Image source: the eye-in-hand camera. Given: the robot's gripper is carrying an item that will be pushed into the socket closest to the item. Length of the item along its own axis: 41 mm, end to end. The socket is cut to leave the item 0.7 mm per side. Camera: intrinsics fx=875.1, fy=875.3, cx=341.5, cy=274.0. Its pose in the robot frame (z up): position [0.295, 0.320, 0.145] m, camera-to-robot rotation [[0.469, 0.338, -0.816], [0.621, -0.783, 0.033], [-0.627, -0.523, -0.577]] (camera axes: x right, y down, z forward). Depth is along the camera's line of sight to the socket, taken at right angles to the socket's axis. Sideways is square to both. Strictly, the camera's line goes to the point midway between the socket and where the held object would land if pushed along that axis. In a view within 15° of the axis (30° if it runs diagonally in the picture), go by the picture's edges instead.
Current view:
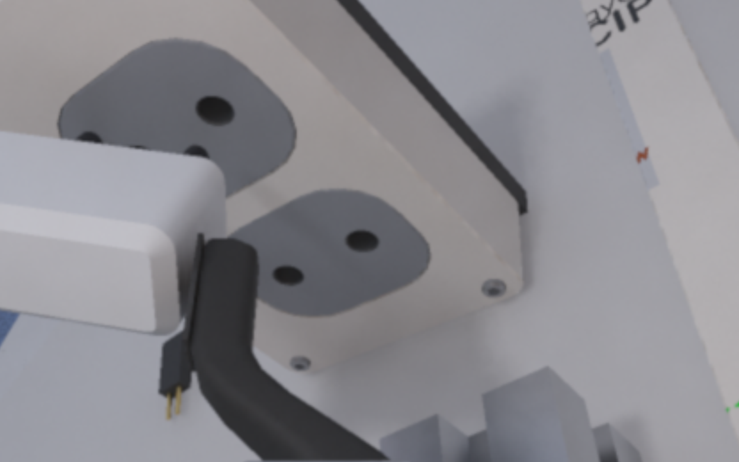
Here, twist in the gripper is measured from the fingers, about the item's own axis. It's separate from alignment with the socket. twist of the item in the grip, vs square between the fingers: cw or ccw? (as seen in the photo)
cw
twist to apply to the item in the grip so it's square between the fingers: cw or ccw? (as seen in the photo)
ccw
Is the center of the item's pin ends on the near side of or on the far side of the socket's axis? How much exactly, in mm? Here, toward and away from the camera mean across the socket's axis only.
3 mm to the far side
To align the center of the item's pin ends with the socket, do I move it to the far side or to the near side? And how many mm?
3 mm to the near side
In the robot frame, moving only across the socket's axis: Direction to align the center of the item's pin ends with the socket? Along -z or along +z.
-z
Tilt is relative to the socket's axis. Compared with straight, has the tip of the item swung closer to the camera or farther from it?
farther
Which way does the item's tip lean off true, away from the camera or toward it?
Away
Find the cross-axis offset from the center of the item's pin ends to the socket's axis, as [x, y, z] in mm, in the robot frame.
[3.1, 3.3, -2.4]
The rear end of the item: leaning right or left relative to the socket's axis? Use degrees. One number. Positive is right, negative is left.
-14
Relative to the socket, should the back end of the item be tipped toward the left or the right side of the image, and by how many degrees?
Toward the right side, 14 degrees
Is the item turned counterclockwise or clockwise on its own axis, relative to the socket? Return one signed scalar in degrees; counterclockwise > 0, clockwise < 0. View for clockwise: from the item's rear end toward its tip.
-39
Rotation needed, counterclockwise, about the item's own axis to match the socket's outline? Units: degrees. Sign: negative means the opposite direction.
39
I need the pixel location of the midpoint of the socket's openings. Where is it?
(176, 135)
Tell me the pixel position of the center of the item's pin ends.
(144, 148)
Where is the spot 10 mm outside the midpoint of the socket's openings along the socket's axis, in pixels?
(164, 177)
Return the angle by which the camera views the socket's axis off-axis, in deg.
45
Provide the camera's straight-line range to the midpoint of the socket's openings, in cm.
15.4 cm
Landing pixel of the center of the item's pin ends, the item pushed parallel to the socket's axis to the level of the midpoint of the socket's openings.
(148, 138)
